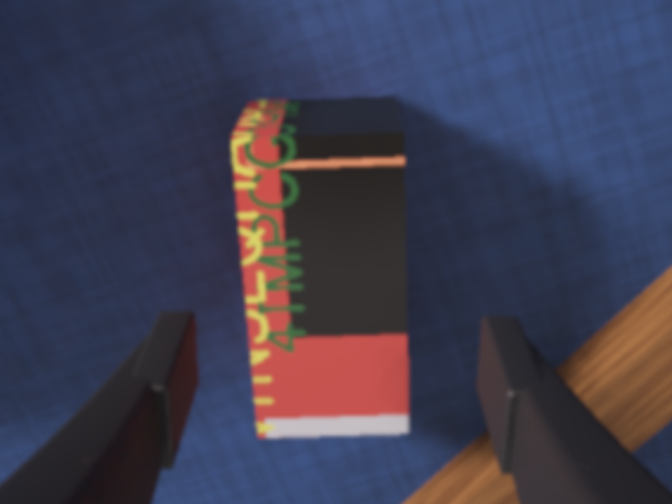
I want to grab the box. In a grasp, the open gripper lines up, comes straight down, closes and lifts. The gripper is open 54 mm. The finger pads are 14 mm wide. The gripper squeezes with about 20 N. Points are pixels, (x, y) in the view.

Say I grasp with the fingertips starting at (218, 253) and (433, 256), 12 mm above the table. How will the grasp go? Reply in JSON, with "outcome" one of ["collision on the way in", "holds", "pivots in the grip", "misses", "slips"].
{"outcome": "holds"}
